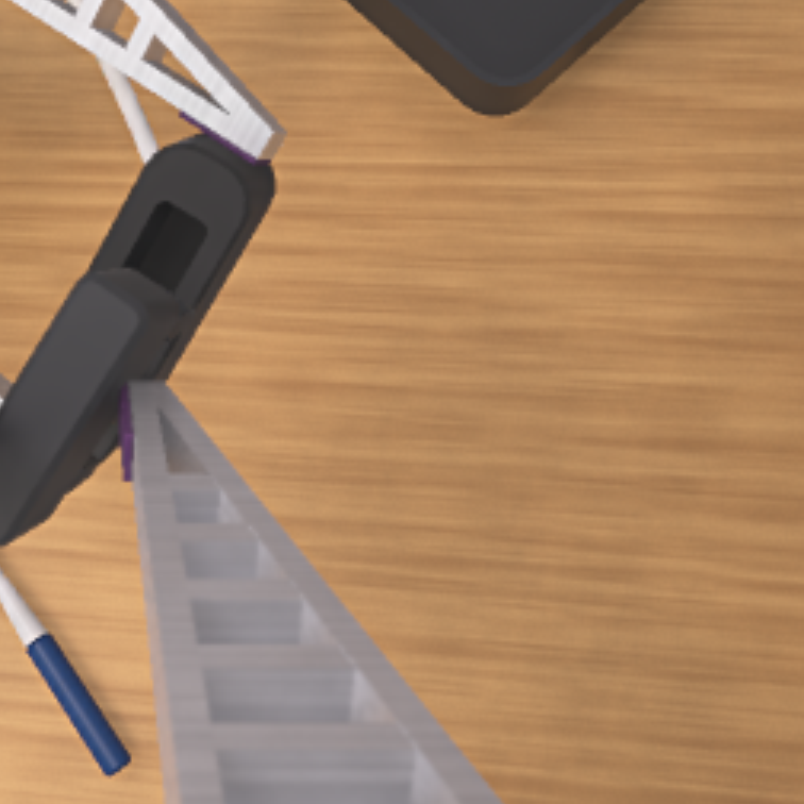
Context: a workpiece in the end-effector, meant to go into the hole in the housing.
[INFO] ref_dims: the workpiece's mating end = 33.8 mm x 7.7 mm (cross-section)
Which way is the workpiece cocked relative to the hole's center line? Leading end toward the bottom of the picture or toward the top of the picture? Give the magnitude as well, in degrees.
8 deg down

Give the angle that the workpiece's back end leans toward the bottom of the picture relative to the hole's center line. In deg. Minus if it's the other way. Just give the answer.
-8

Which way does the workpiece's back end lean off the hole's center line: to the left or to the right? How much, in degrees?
2 deg left

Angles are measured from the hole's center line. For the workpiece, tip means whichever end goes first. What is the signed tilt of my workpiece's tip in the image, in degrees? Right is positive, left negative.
2°

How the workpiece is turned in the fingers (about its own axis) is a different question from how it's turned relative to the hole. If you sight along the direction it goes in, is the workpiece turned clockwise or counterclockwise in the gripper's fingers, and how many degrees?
Clockwise, 33 degrees

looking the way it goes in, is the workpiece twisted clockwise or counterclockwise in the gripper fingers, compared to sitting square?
clockwise

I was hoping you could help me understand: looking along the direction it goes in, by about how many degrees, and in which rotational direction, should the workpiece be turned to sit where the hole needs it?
2° counterclockwise

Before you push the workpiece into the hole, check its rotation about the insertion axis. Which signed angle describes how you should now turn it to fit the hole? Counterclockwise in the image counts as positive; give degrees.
+2°

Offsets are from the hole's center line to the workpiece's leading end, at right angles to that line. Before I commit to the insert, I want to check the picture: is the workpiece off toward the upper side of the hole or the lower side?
It's off toward the lower side in the picture.

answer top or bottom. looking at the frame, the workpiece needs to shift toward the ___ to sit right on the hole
top
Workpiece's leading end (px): (121, 382)
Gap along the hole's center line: 1.07 cm
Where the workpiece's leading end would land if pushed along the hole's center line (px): (140, 364)
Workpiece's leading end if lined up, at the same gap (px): (111, 323)
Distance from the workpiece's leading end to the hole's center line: 0.90 cm
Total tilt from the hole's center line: 8 deg
